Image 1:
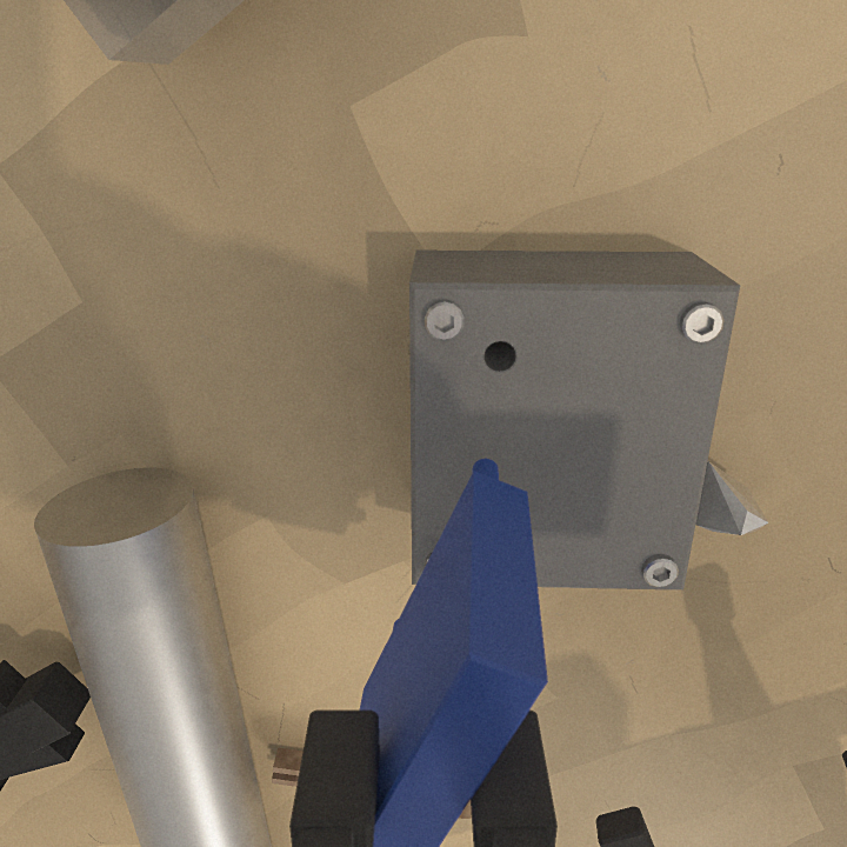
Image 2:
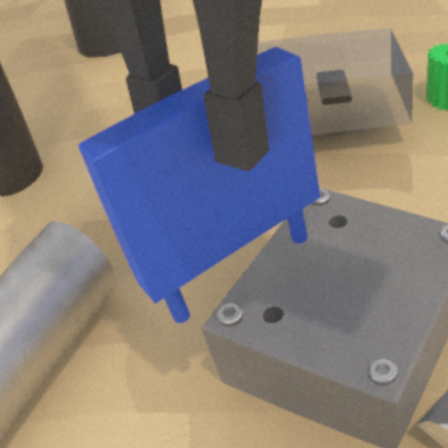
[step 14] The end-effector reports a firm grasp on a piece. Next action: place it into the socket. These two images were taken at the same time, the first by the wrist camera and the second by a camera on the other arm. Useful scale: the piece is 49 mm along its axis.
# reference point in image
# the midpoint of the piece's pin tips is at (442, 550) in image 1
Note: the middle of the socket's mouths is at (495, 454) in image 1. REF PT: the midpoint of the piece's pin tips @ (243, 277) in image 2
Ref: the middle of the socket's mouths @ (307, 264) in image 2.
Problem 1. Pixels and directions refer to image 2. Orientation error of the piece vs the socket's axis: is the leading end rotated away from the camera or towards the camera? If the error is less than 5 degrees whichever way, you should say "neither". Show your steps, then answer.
If it were straight, the piece would be seen about 44° from end-on
It's seen about 45° from end-on
Its tail end leans 45 - 44 = 1° away from the camera, so its leading end points towards the camera
Answer: neither
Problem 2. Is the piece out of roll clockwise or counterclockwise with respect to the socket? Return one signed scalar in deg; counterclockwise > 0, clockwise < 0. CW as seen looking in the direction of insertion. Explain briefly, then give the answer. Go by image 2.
Across its leading end, its midline runs from (175, 322) to (306, 235)
Matched to the socket, that would run from (197, 337) to (283, 224)
So it's rolled about 22° clockwise
Answer: -22
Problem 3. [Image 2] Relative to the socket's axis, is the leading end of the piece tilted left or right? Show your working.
Leading end at (243, 277)
30 mm back along its center line: (213, 177)
If it were straight, that would be at (218, 178)
The difference has a component of 4.8 px left
At about 4.83 px/mm, that's 4.8 / 4.83 = 1.0 mm
Its tail end leans asin(1.0 / 30) = 2° that way, so its leading end points right
Answer: right
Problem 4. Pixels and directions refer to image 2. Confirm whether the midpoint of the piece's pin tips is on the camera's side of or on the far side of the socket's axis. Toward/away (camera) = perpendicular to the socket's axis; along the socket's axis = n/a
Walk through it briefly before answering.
Image 2: leading end at (243, 277), socket at (307, 264)
Image 1: leading end at (442, 550), socket at (495, 454)
Let g be the gap along the axis, d the offset away from image 2's camera, and s the offset to the right in image 2
s ≈ -16.2 mm
In image 2 it looks -0.9 mm out along the axis: 0.69 g + 0.72 d + 0.06 s = -0.9
In image 1 it looks 15.2 mm out along the axis: 0.46 g - 0.77 d - 0.44 s = 15.2
Solving: g = 6.8 mm, d = -6.4 mm
Answer: camera's side
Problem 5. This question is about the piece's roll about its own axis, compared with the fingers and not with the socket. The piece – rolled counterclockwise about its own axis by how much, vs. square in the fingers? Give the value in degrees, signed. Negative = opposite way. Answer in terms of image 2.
-22
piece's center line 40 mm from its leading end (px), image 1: (426, 742)
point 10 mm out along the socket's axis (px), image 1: (499, 484)
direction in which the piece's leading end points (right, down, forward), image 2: [0.05, 0.72, 0.69]
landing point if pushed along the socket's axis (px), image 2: (247, 295)
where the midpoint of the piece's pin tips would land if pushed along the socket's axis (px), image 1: (443, 529)
